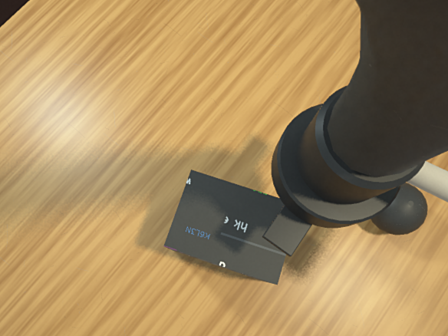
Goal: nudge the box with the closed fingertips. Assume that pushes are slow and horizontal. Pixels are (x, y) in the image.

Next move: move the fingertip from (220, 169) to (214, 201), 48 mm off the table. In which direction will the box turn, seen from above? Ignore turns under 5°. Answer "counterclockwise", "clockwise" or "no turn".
counterclockwise
